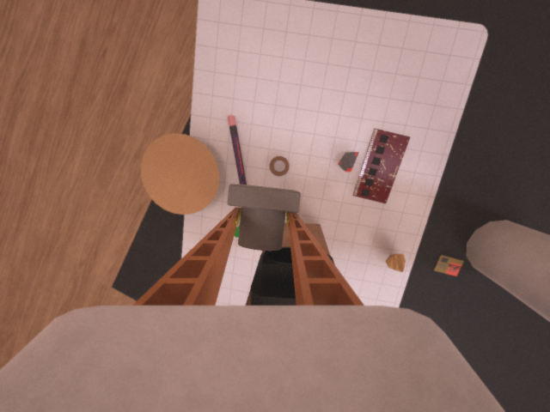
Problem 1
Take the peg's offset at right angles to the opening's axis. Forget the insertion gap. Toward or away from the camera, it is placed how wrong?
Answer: Too far away from the camera
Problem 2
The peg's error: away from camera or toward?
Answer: Away from the camera.
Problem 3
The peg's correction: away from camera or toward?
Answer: Toward the camera.
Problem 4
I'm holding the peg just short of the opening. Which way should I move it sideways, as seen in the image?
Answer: Right.
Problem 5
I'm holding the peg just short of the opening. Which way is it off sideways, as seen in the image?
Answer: Left.
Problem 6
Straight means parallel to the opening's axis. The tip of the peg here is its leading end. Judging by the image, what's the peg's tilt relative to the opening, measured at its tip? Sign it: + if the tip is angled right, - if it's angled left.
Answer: -6°
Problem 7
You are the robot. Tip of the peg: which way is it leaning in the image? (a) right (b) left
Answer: b
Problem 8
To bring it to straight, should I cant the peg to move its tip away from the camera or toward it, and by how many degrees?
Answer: Tip away from the camera, 8°
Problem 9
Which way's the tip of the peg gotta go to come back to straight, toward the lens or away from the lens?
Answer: Away
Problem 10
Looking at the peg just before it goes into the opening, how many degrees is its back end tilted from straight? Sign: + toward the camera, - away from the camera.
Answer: -8°
